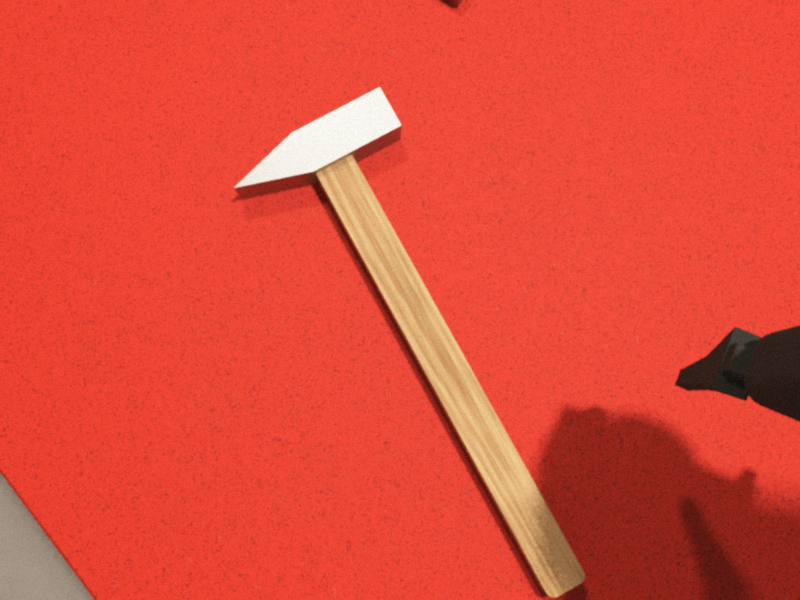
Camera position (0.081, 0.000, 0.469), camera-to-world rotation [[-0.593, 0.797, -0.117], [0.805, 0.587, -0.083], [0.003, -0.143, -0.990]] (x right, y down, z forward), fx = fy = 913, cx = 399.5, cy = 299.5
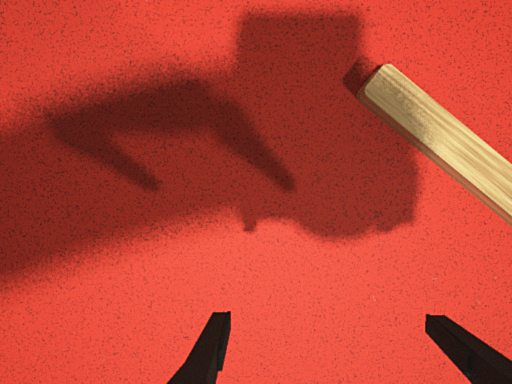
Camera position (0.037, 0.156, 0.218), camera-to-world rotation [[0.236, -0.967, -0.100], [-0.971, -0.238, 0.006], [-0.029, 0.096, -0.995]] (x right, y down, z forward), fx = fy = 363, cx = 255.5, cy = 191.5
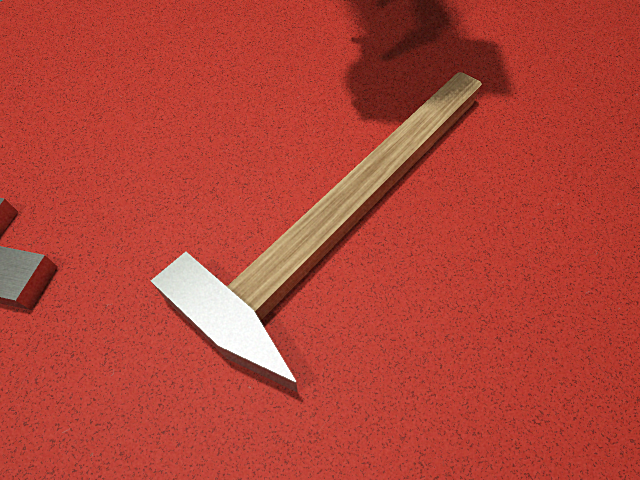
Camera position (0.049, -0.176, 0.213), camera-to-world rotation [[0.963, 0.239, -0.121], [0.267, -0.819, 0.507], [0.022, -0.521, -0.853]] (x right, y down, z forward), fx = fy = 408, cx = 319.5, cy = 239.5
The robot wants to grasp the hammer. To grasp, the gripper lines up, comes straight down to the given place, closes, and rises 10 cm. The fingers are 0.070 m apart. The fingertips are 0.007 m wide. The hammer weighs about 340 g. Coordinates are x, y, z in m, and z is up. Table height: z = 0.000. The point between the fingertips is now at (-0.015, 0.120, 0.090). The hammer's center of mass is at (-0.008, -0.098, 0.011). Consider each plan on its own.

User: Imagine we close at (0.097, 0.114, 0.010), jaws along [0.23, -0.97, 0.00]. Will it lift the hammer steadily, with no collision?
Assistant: No

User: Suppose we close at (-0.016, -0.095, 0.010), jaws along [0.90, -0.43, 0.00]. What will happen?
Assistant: It's held firmly, and lifts cleanly.

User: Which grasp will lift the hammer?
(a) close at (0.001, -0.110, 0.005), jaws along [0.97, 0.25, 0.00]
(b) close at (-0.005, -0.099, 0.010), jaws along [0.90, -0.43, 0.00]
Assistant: (b)
